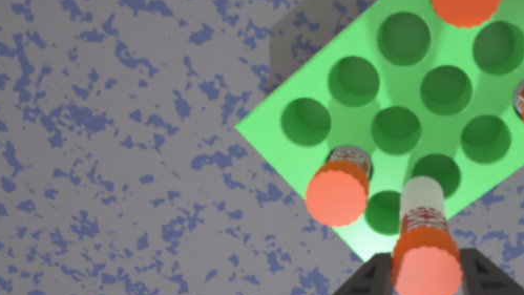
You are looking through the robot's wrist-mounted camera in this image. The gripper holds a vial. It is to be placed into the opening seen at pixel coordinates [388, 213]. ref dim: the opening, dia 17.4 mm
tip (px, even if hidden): (421, 194)
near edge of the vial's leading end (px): (423, 177)
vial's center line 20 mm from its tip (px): (423, 225)
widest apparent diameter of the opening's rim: 48 px
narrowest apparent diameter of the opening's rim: 43 px
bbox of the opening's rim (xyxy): [364, 190, 412, 234]

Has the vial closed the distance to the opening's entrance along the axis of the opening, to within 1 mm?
yes
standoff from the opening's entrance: 0.6 mm
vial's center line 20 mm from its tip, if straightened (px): (422, 221)
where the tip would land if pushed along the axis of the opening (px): (421, 193)

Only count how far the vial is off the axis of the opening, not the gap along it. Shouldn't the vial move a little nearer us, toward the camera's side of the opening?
No

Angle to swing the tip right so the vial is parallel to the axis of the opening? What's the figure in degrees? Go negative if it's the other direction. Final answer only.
1

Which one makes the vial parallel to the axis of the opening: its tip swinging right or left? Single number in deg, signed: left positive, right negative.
-1

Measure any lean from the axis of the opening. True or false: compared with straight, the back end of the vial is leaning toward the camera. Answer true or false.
false

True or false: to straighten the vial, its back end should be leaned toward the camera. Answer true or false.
true

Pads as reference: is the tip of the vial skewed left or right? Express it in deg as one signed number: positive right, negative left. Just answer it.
-1
